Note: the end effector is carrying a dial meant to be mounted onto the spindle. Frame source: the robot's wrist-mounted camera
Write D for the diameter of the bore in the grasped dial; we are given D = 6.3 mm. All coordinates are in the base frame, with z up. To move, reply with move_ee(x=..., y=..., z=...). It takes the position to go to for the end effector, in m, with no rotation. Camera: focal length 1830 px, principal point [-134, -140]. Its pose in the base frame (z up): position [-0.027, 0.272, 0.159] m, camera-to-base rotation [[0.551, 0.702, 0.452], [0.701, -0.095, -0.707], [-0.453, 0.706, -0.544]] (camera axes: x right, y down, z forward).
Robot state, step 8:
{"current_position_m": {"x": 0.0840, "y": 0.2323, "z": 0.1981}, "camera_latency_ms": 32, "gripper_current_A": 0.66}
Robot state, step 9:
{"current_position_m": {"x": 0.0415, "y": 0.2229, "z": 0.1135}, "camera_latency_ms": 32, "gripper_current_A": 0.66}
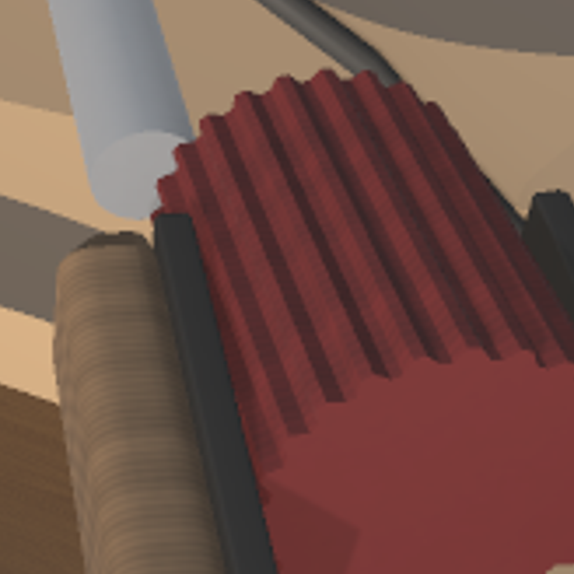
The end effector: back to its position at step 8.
move_ee(x=0.0840, y=0.2323, z=0.1981)
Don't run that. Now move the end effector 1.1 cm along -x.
move_ee(x=0.0305, y=0.2229, z=0.1135)
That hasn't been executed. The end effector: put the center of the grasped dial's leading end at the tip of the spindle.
move_ee(x=0.0357, y=0.2174, z=0.1167)
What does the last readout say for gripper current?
0.66 A
